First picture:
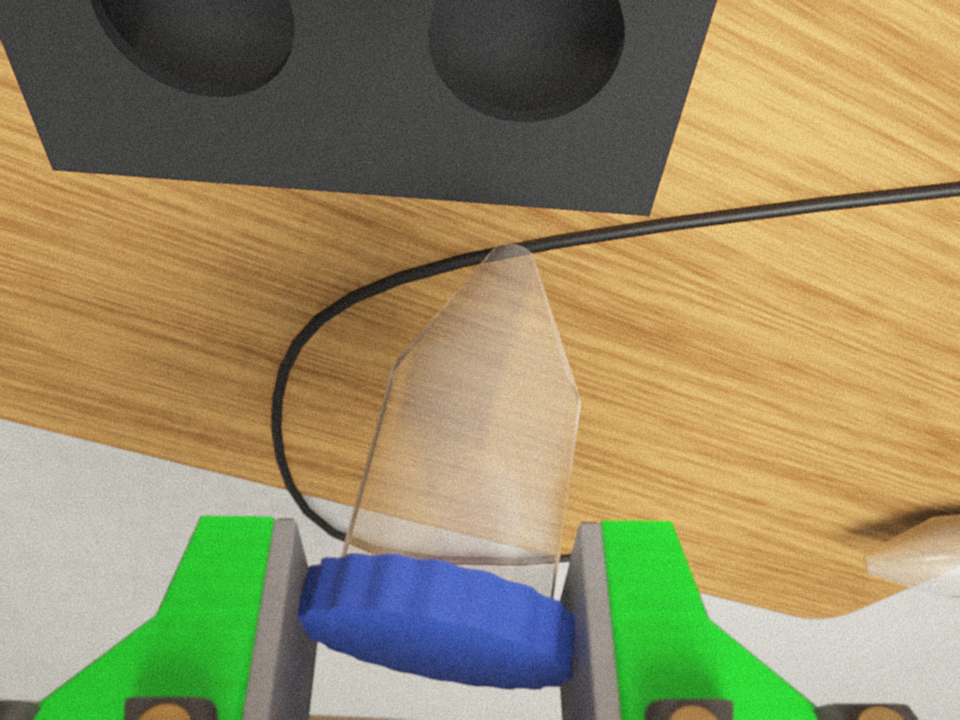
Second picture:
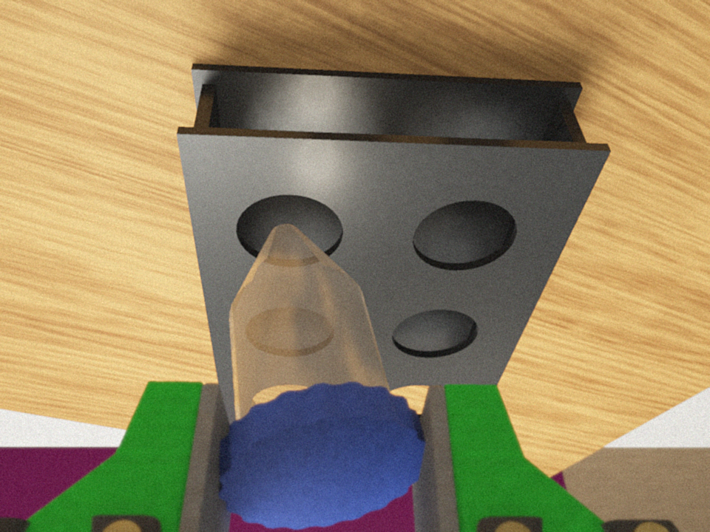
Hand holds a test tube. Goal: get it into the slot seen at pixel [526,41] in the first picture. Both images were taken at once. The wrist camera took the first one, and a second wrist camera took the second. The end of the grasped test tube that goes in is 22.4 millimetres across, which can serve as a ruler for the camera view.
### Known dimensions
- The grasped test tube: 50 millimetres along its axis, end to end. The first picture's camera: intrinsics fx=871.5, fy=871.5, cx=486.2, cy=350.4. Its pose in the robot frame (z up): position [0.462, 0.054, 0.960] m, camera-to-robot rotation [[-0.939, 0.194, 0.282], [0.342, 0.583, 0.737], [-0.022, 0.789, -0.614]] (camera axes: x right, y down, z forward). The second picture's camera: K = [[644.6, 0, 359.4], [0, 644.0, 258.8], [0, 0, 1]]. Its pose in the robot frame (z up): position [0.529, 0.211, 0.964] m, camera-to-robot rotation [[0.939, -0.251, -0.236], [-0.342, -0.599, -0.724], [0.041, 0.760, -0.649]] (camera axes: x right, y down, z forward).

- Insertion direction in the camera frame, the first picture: [0.02, -0.79, 0.61]
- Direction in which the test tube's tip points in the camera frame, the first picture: [0.18, -0.84, 0.51]
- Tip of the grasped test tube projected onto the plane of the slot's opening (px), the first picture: (513, 163)
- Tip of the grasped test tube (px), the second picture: (284, 235)
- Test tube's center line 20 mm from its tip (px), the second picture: (298, 313)

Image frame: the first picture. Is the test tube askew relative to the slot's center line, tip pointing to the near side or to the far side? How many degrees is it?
6 degrees to the near side

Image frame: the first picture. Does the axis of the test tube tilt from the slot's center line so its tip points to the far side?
No
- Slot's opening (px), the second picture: (289, 233)
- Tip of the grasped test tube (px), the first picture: (512, 257)
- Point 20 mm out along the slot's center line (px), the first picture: (527, 145)
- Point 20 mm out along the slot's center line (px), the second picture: (287, 303)

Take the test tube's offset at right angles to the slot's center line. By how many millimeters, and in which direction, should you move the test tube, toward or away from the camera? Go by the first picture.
19 mm toward the camera

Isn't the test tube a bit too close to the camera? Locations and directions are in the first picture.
No
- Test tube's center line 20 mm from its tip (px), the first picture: (485, 392)
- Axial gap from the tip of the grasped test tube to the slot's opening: 18 mm
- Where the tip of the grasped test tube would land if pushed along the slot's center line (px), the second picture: (287, 169)

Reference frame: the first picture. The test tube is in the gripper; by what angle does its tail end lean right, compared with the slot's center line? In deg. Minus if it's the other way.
-9

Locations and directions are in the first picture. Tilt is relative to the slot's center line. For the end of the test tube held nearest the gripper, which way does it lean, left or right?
left

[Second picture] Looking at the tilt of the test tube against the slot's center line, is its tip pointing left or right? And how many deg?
8 degrees left

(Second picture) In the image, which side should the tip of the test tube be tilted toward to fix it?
Right
